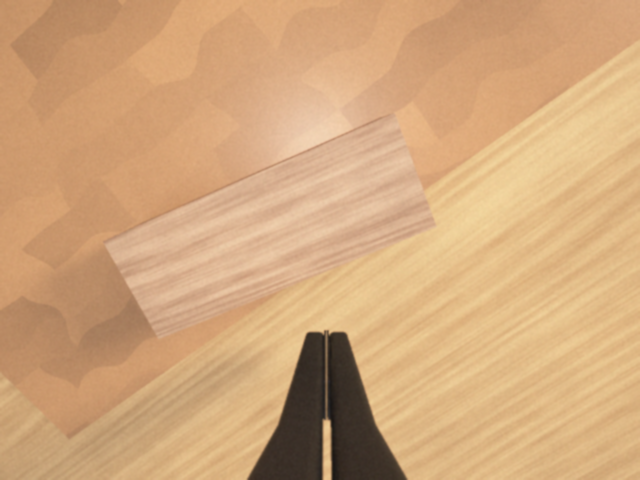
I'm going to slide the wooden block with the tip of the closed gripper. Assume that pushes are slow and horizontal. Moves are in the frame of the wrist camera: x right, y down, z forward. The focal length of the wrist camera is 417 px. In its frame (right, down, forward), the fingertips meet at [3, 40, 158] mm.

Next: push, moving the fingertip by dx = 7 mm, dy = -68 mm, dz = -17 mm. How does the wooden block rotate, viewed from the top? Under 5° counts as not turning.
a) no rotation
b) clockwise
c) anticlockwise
c

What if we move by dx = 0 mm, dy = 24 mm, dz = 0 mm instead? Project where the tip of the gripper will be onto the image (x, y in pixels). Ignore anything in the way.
[326, 410]

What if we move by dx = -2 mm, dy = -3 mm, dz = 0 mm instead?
[322, 338]

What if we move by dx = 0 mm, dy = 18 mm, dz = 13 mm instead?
[326, 382]

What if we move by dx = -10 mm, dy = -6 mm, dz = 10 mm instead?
[300, 324]

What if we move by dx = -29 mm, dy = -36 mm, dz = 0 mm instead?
[249, 249]
